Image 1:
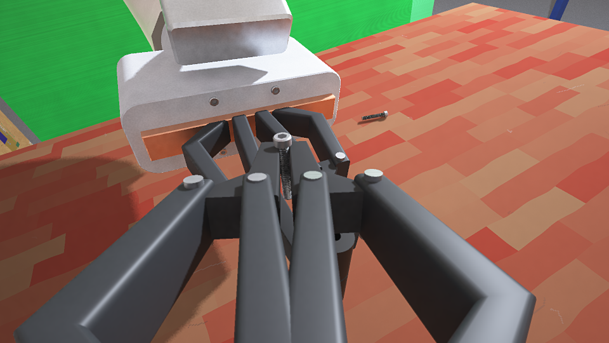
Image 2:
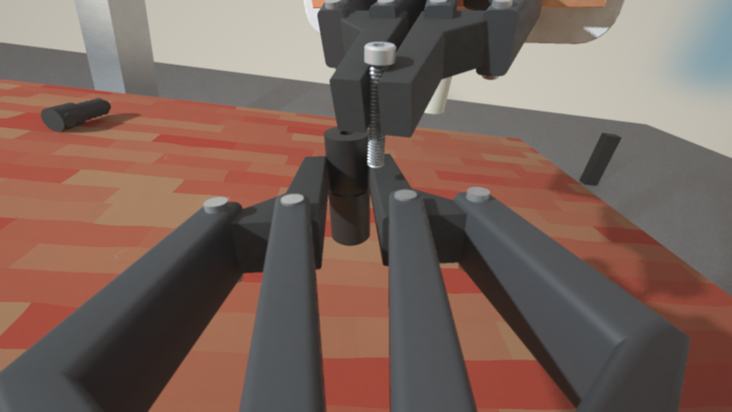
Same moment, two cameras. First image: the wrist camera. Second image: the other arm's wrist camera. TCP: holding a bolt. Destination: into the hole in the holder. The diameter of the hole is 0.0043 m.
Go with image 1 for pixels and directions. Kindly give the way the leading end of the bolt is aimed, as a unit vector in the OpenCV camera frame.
[0.05, 0.82, 0.57]

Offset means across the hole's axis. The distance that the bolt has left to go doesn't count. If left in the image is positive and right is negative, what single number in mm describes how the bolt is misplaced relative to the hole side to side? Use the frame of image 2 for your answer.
-7.5 mm

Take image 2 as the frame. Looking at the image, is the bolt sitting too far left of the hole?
No

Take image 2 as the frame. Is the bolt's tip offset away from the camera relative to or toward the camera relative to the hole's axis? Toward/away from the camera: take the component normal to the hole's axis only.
toward

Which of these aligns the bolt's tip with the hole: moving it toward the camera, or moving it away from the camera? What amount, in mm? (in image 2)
23.6 mm away

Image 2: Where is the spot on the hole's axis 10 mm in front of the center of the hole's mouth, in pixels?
(345, 98)

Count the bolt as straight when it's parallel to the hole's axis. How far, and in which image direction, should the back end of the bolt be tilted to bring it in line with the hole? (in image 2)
2° to the left

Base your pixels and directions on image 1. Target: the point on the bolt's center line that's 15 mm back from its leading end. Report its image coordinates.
(284, 164)

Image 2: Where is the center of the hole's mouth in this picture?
(346, 132)

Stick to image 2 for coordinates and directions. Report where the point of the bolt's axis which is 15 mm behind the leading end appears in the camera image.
(378, 102)

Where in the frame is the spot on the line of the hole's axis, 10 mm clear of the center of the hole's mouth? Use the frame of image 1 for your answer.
(337, 215)

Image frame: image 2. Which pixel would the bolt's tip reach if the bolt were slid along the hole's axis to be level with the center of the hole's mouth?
(375, 165)

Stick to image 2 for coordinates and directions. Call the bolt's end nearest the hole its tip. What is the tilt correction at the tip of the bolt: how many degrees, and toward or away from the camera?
5° toward the camera

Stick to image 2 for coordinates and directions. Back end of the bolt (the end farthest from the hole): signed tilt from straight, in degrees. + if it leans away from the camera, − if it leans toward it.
-5°

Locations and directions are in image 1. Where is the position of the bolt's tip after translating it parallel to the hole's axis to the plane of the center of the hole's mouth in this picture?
(288, 197)

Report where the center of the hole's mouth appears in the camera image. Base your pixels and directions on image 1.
(334, 235)

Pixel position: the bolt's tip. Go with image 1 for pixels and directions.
(288, 196)

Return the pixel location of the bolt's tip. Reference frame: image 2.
(375, 164)

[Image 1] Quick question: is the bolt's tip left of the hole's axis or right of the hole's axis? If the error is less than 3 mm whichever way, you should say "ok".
left
